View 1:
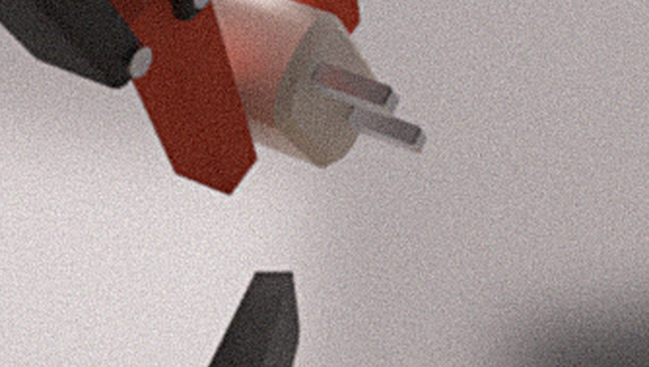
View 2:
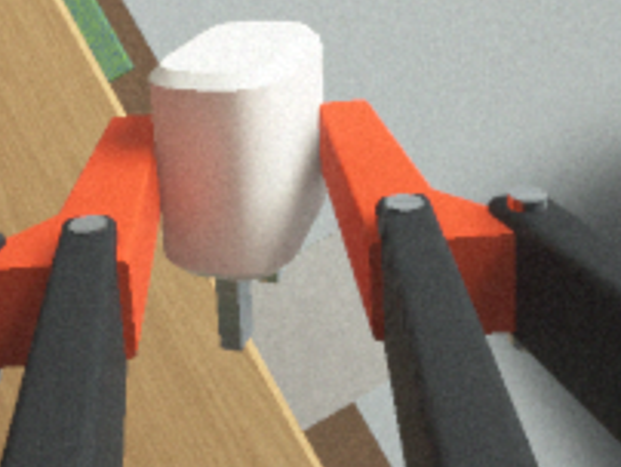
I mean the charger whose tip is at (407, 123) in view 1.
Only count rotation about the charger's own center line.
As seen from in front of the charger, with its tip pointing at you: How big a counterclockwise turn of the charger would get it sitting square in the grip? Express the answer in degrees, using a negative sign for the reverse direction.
-20
